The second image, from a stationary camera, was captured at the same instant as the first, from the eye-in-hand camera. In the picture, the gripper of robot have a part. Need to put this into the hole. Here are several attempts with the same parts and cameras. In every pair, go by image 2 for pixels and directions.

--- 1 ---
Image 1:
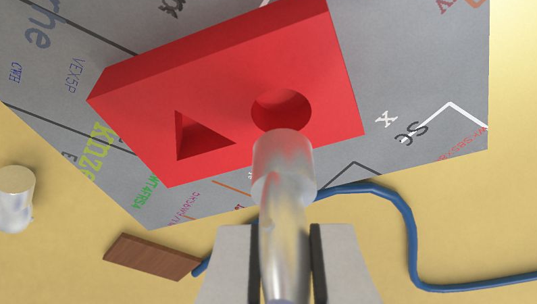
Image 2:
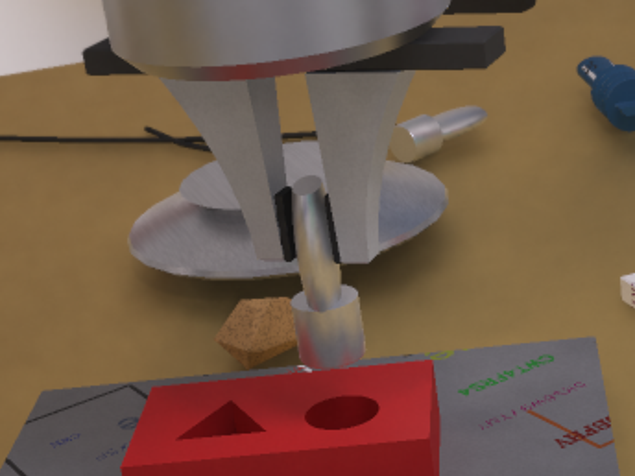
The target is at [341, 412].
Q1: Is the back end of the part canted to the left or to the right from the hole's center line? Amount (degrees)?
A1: 0 degrees

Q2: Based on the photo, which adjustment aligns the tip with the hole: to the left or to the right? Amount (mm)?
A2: 0.0 mm

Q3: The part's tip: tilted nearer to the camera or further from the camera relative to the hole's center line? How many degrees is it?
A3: 0 degrees

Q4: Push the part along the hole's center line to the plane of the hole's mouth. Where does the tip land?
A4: [341, 412]

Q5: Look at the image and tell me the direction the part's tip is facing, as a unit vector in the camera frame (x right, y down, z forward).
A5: [0.12, 0.92, 0.38]

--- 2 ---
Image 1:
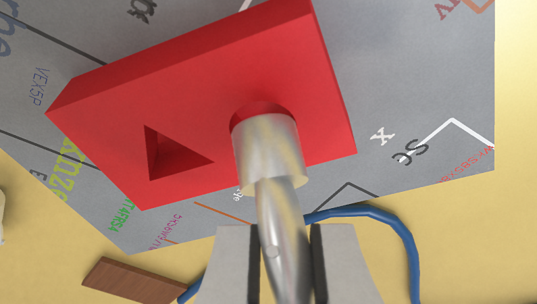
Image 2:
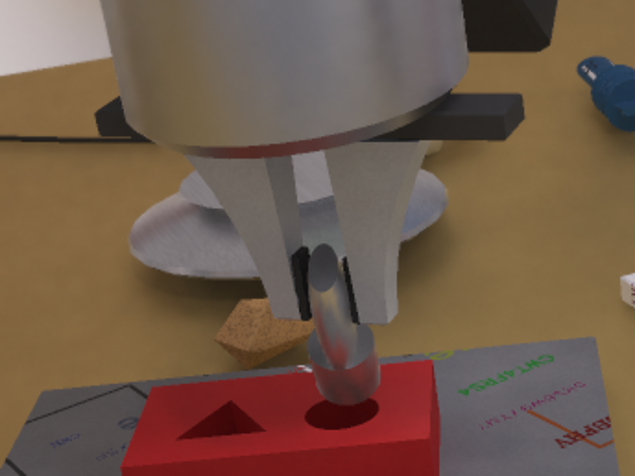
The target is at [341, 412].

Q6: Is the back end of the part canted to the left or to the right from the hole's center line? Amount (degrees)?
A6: Left, 3 degrees

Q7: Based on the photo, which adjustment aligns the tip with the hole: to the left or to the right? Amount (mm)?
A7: Left, 2.8 mm

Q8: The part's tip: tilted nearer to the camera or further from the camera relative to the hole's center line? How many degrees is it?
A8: Further, 29 degrees

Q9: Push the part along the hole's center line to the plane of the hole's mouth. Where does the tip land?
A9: [352, 402]

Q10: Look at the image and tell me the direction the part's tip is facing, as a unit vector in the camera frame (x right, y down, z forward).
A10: [0.11, 0.62, 0.78]

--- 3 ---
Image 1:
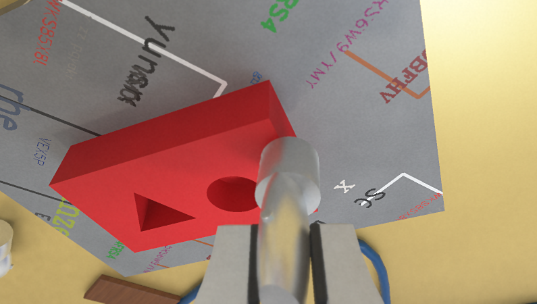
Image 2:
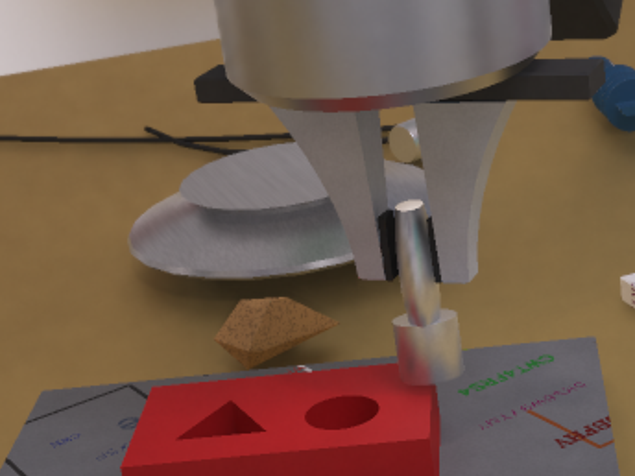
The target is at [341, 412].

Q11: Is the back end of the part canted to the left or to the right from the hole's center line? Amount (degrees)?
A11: 0 degrees

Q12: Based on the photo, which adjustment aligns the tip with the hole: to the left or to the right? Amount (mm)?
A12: Left, 22.1 mm

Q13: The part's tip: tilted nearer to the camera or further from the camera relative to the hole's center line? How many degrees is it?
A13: Nearer, 9 degrees

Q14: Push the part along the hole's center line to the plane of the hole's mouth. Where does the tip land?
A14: [433, 383]

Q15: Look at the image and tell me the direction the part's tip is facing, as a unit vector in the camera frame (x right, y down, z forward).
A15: [0.13, 0.97, 0.22]

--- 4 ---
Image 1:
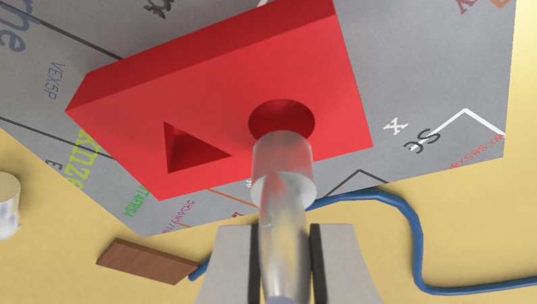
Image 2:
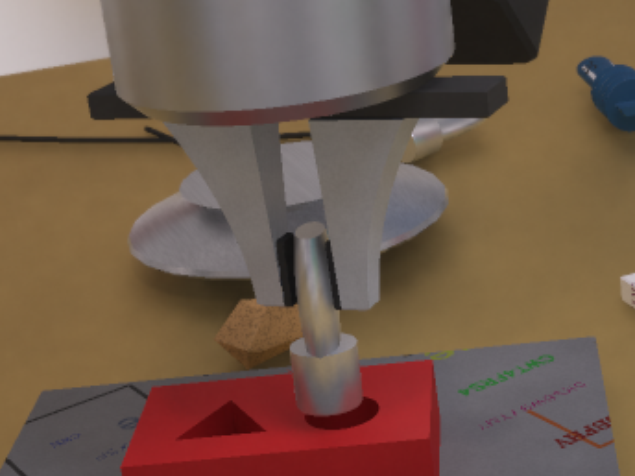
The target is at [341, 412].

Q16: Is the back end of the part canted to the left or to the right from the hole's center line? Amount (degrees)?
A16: Right, 2 degrees

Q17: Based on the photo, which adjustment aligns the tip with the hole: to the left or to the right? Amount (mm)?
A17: Right, 2.4 mm

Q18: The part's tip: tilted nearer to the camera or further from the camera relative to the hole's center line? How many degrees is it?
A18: Nearer, 3 degrees

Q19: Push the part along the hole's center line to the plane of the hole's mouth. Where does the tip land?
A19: [333, 422]

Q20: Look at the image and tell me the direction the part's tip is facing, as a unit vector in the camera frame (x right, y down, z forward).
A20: [0.09, 0.94, 0.32]

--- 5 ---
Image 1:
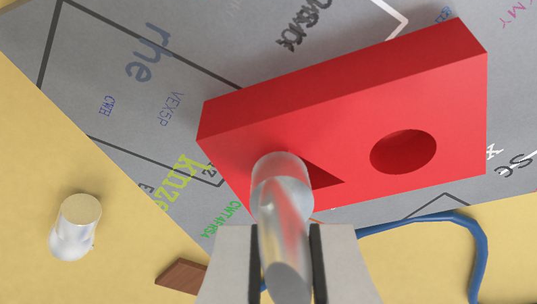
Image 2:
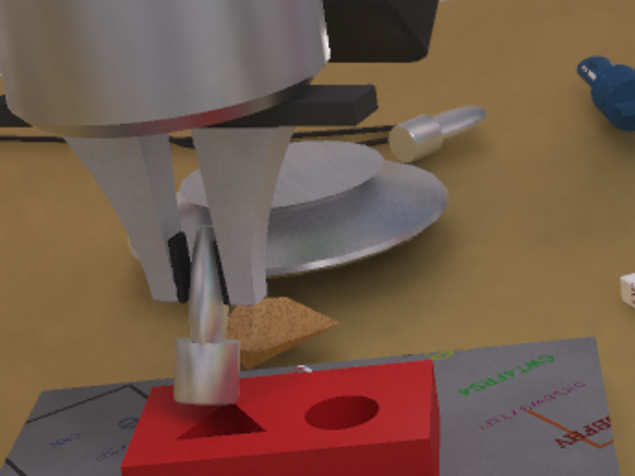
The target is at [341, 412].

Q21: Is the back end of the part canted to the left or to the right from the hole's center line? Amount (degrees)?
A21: Right, 12 degrees

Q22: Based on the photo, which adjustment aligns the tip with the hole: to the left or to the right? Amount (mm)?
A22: Right, 30.8 mm

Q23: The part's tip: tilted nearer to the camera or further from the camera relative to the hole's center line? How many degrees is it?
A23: Nearer, 18 degrees

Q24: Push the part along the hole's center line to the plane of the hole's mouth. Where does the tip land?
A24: [207, 412]

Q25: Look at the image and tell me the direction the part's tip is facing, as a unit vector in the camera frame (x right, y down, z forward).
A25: [-0.04, 1.00, 0.06]
